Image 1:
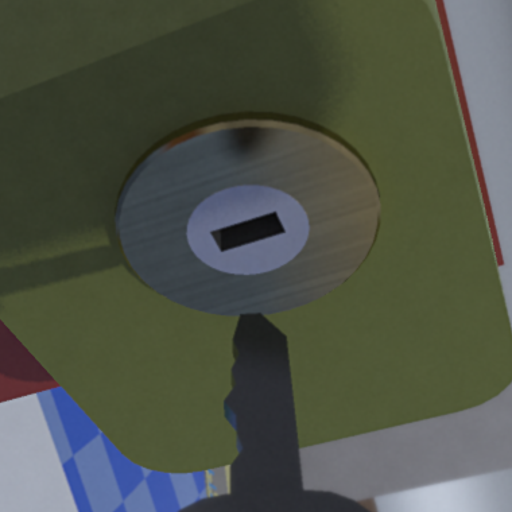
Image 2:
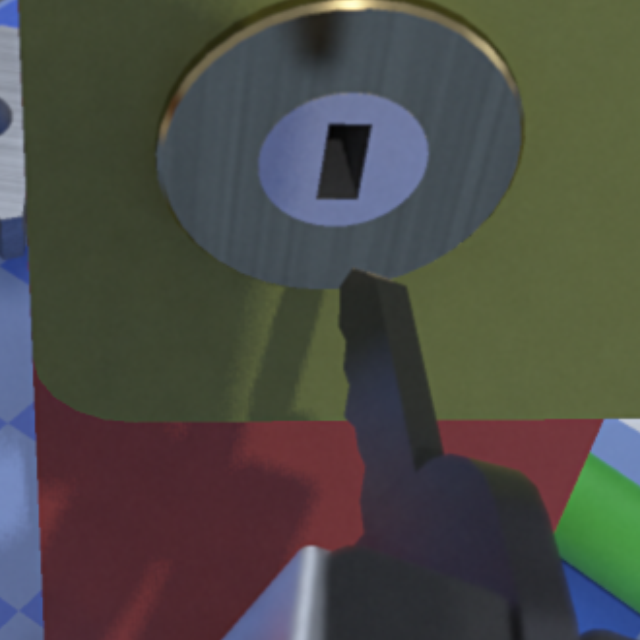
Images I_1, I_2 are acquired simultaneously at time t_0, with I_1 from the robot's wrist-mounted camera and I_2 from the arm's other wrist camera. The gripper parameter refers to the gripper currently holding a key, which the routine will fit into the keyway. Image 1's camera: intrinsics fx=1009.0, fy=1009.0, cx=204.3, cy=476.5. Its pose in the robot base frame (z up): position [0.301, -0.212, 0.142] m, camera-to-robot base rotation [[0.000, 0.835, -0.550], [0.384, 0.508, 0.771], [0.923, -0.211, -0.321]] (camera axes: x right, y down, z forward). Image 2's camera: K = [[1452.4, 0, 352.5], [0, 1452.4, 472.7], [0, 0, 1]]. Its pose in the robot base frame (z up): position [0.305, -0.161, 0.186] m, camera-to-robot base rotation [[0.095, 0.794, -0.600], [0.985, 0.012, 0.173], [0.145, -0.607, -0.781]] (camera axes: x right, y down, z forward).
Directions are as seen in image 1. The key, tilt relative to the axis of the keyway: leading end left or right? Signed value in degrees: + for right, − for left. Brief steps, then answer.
Leading end at [250, 321]
10 mm back along its center line: [257, 407]
If it were straight, that would be at [254, 408]
The difference has a component of 3.4 px right
At about 11.28 px/mm, that's 3.4 / 11.28 = 0.3 mm
Its back end leans asin(0.3 / 10) = 2° that way, so its leading end points left
Answer: -2
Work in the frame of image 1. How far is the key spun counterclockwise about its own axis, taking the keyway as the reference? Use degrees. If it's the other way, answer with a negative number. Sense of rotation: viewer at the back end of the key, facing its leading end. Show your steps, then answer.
Across its leading end, its midline runs from [240, 322] to [260, 321]
Matched to the keyway, that would run from [240, 324] to [259, 318]
So it's rolled about 21° clockwise
Answer: -21
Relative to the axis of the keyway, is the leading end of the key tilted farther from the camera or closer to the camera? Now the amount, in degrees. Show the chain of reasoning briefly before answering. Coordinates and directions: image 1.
Leading end at [250, 321]
10 mm back along its center line: [257, 407]
If it were straight, that would be at [254, 408]
The difference has a component of 0.7 px closer to the camera
At about 6.54 px/mm, that's 0.7 / 6.54 = 0.1 mm
Its back end leans asin(0.1 / 10) = 1° that way, so its leading end points farther from the camera
Answer: Farther, 1 deg
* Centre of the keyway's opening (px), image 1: [247, 231]
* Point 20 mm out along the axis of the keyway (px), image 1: [255, 392]
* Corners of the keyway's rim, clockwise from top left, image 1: [209, 231], [275, 210], [286, 232], [221, 251]
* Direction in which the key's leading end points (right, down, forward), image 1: [-0.04, -0.84, 0.53]
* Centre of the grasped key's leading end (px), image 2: [361, 282]
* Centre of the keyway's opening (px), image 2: [343, 162]
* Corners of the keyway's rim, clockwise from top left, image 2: [328, 122], [372, 124], [357, 199], [315, 198]
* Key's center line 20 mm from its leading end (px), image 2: [407, 519]
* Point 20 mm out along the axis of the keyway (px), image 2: [382, 372]
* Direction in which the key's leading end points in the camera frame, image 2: [-0.13, -0.77, 0.62]
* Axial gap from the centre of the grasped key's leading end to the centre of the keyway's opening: 11.9 mm
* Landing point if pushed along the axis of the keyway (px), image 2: [339, 163]
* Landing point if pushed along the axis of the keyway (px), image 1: [246, 230]
